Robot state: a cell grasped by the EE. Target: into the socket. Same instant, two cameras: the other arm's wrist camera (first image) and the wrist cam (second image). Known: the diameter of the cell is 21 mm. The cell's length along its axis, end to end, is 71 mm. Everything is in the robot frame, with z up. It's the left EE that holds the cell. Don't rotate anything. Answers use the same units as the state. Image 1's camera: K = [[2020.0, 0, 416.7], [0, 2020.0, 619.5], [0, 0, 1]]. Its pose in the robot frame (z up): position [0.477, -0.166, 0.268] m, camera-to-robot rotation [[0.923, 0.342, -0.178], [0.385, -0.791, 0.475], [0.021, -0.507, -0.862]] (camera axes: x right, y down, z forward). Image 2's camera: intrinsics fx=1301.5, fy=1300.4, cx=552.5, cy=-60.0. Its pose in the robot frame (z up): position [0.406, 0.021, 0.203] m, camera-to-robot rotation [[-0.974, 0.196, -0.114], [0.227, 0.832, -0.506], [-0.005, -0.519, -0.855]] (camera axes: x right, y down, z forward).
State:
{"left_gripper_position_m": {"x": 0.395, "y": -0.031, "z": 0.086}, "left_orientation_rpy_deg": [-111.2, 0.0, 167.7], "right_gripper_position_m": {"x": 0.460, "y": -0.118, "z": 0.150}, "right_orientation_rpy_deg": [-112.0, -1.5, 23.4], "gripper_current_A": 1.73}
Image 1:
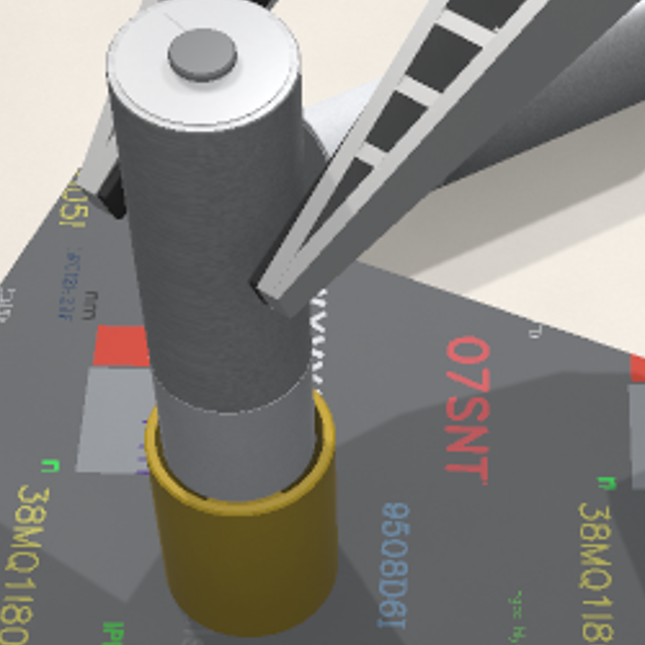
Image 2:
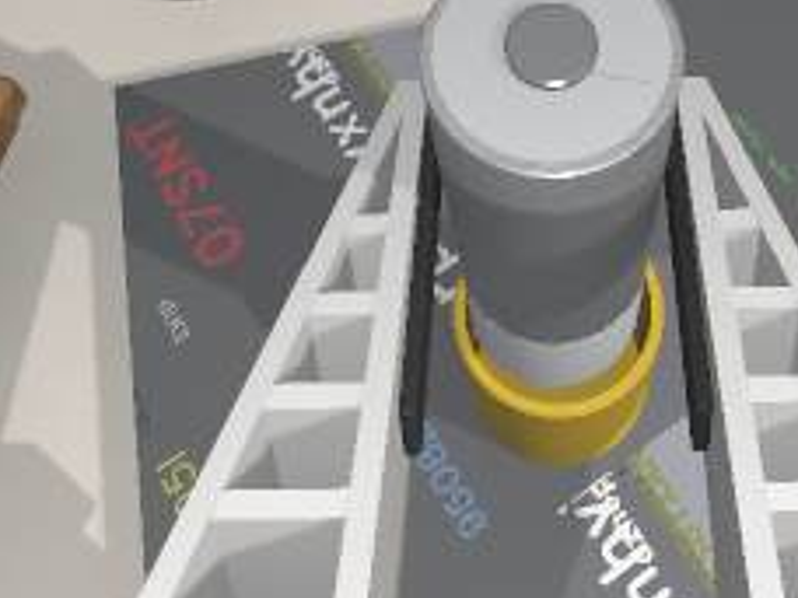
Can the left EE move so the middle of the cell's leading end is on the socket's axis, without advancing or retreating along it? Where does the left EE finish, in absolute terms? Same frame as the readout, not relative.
{"x": 0.395, "y": -0.030, "z": 0.086}

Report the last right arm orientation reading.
[-112.0, -1.5, 23.4]
